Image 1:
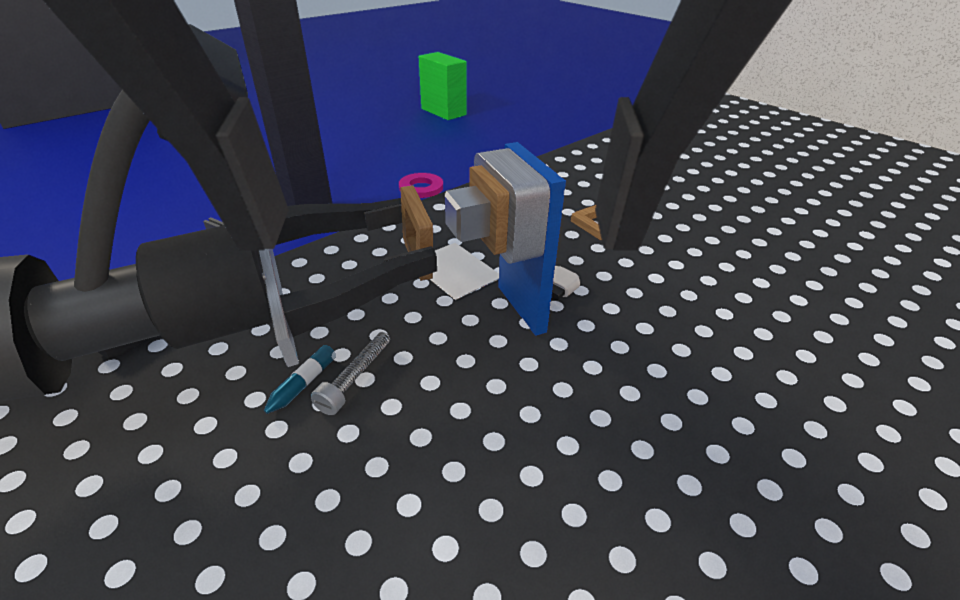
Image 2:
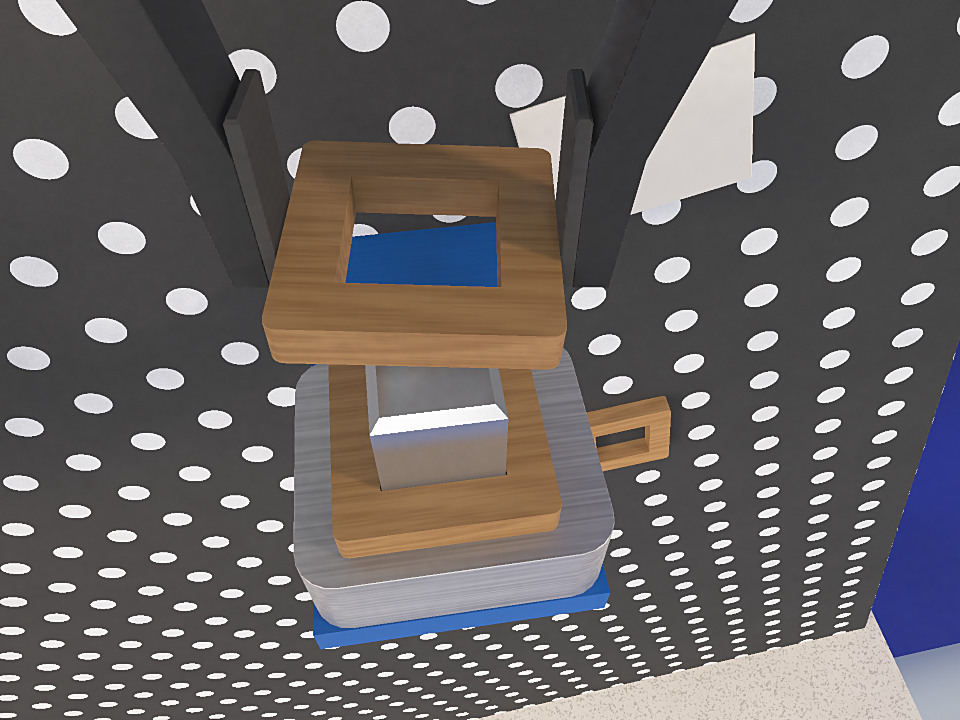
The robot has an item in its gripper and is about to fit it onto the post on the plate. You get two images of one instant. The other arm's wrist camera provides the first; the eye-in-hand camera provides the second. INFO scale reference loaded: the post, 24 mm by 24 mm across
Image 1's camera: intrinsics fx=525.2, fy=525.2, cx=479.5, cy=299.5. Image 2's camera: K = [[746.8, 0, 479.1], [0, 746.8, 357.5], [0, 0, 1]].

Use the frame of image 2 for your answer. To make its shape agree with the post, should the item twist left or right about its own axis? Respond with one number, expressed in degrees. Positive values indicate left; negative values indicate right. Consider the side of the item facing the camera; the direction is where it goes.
-8

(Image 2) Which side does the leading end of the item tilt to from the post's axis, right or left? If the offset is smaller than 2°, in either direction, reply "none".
Left

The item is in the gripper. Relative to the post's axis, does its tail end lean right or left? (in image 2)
Right

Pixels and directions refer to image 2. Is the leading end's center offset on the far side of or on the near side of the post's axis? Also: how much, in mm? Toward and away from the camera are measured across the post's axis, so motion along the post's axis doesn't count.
Far side, 7.0 mm

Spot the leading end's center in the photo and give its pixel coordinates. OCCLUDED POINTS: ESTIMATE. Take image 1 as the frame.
(423, 232)

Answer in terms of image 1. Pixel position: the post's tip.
(450, 217)

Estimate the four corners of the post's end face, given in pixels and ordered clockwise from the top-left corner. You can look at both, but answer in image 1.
(444, 195), (456, 210), (456, 238), (445, 223)

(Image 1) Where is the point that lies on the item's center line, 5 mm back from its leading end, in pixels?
(415, 233)

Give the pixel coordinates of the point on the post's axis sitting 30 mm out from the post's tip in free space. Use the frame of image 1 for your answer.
(404, 226)

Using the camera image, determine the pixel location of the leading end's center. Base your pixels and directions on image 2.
(422, 264)

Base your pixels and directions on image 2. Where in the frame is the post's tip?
(431, 365)

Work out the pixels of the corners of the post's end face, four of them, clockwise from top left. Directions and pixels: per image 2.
(372, 329), (478, 317), (495, 404), (379, 418)

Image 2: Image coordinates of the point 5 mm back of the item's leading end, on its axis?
(422, 242)

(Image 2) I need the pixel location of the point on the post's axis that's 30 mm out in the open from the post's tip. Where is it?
(420, 242)

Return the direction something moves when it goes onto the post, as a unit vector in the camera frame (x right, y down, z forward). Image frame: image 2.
[0.00, 0.61, 0.79]

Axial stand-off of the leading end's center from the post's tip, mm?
18.5 mm

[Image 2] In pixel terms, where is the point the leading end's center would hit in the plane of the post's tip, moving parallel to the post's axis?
(429, 335)

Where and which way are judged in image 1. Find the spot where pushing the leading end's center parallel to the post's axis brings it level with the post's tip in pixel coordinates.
(450, 226)

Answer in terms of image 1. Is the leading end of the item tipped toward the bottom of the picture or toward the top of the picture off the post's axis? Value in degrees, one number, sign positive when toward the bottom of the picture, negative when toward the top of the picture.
1
